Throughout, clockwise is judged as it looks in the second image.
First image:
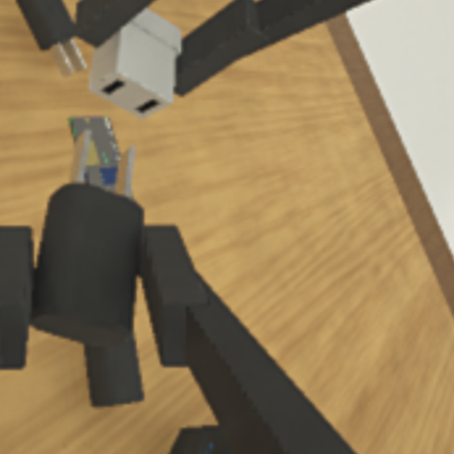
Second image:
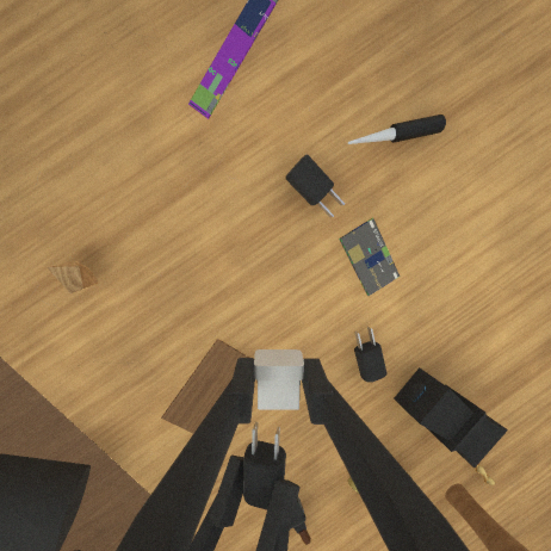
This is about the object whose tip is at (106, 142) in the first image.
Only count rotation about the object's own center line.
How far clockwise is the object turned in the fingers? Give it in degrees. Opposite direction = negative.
-23
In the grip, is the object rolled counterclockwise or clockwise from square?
Counterclockwise
